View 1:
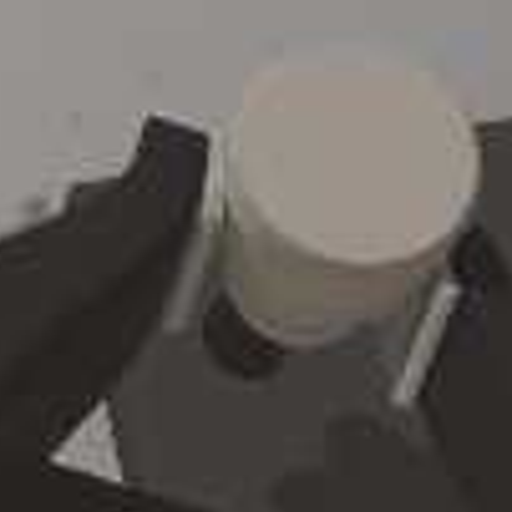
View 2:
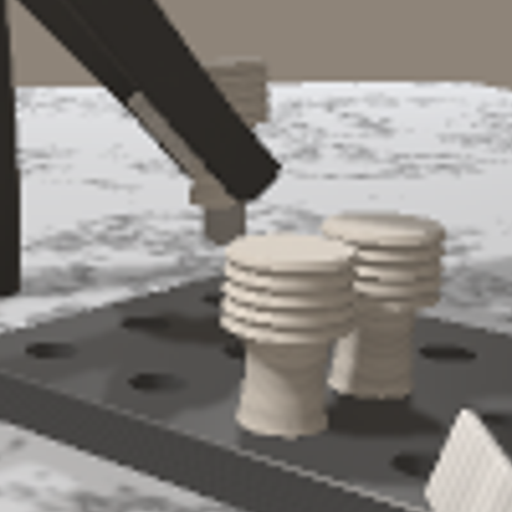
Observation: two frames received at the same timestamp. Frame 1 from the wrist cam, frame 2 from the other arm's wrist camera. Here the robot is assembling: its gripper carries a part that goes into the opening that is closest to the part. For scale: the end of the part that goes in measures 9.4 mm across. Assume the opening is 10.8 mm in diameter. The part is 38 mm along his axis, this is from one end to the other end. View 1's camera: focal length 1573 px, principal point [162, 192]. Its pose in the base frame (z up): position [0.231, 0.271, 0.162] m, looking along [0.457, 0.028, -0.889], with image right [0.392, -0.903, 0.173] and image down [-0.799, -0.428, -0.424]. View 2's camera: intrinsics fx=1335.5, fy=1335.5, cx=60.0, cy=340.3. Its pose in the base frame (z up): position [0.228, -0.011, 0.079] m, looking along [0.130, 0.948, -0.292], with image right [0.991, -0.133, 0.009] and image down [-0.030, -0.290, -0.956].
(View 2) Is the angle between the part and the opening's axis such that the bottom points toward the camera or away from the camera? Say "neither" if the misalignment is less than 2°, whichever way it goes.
Toward
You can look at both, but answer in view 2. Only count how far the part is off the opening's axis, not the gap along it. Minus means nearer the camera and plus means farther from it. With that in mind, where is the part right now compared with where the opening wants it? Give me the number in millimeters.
-1.6 mm
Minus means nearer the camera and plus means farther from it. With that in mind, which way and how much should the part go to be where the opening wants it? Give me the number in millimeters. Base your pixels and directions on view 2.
+1.6 mm
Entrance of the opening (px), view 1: [249, 333]
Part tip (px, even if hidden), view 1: [285, 303]
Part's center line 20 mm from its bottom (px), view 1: [319, 231]
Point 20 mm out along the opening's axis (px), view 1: [294, 263]
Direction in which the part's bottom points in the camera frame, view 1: [-0.08, 0.39, 0.91]
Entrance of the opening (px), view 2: [226, 300]
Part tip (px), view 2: [225, 241]
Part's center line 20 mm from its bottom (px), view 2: [221, 147]
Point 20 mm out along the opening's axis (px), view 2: [230, 209]
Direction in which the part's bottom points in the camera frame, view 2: [0.07, 0.97, 0.23]
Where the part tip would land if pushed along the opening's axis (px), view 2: [222, 301]
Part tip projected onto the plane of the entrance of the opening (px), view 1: [256, 347]
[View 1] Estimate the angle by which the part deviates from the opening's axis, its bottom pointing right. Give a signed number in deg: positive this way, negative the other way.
5
